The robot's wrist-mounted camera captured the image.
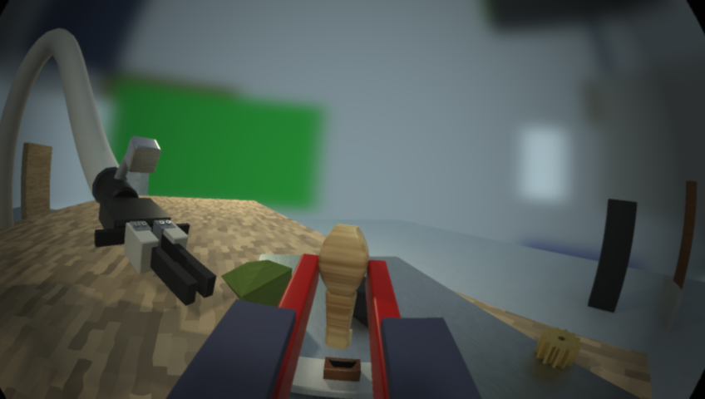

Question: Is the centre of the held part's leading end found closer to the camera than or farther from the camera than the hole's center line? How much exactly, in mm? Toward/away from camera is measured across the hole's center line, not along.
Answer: 0.2 mm farther
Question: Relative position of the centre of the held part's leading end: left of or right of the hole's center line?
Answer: left
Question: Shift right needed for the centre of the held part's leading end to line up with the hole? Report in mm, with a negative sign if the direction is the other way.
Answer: 4.4
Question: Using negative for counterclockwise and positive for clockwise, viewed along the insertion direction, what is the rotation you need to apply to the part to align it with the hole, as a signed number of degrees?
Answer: -10°
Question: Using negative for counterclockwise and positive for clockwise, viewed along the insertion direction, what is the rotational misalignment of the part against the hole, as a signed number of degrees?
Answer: +10°
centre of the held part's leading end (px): (336, 345)
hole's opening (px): (342, 363)
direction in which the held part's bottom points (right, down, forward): [-0.09, 0.99, 0.06]
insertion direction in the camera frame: [-0.09, 0.99, 0.06]
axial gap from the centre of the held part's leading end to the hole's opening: 13.3 mm
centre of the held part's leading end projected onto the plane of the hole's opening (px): (334, 362)
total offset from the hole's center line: 4.4 mm
